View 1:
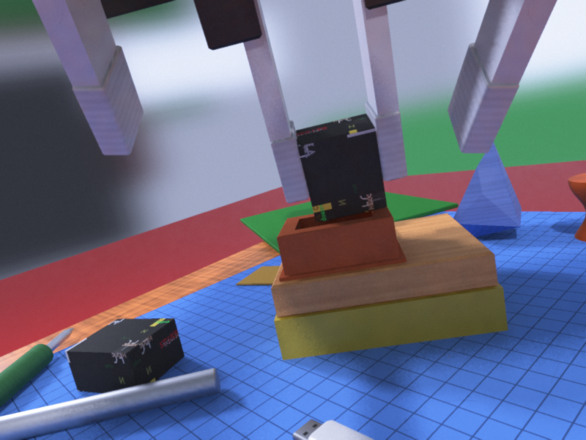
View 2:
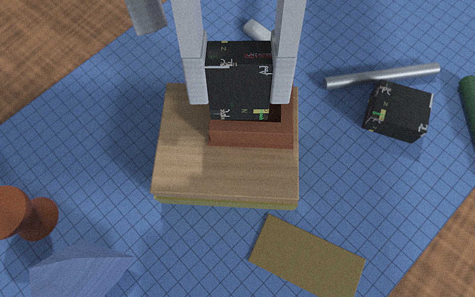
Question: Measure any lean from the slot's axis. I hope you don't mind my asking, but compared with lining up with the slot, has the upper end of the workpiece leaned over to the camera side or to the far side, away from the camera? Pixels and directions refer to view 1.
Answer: Camera side
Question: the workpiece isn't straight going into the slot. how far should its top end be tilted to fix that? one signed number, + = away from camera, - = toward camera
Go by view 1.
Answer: +18°
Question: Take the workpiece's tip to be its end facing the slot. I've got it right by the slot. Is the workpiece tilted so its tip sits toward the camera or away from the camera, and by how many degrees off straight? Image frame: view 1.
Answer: Tip away from the camera, 18°
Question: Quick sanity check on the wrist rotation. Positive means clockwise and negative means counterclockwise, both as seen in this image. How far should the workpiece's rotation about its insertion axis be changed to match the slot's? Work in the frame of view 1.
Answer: 4°
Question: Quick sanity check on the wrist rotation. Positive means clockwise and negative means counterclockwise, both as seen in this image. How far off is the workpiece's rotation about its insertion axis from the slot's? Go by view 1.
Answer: -4°
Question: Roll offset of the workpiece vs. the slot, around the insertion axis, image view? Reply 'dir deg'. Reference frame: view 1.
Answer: ccw 4
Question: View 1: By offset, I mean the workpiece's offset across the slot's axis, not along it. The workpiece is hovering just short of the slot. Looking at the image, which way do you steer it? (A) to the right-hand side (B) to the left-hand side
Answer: B
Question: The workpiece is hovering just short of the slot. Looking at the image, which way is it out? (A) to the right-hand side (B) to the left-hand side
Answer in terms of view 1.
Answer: A
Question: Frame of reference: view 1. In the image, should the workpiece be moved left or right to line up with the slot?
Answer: Left
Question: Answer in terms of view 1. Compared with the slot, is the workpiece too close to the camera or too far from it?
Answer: Too far
